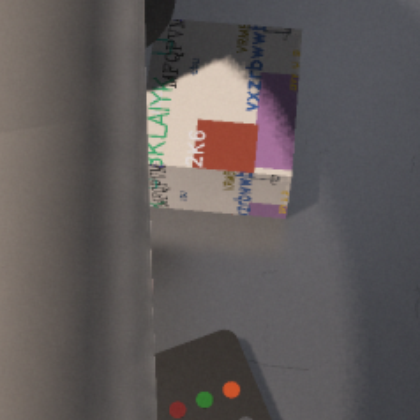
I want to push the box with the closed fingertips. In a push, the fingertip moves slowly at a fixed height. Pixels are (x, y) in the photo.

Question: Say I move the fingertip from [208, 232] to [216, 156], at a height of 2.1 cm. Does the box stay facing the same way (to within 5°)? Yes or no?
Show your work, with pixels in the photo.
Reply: In the photo, it goes mostly up.
The center of mass is at [220, 117].
The push's line passes through the center of mass.
Pushing up, through the center of mass, slides it with almost no turn.
Answer: Yes
